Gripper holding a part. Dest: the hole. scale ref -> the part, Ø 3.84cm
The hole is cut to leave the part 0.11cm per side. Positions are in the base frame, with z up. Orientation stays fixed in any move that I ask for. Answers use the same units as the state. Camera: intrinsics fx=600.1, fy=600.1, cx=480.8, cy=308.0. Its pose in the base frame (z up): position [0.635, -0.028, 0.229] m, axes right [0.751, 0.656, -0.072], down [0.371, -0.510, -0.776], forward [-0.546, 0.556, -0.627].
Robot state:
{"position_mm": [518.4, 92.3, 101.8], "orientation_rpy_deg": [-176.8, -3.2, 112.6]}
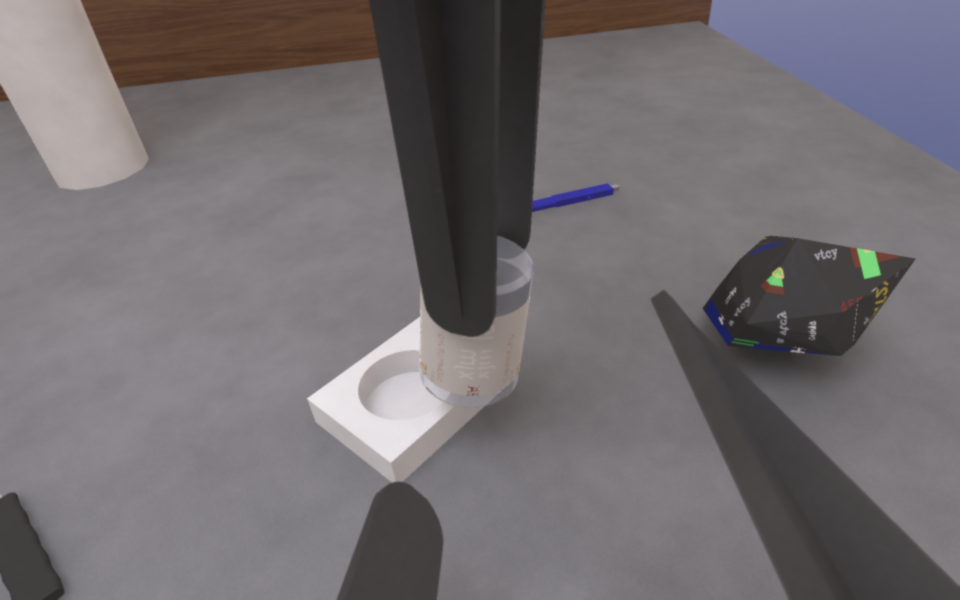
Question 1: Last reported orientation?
[-176.8, -3.2, 112.6]
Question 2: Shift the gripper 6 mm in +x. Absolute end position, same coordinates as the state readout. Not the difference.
[524.4, 92.3, 101.8]
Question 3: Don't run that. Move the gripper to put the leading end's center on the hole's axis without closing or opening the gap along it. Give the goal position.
[490.0, 82.3, 101.8]
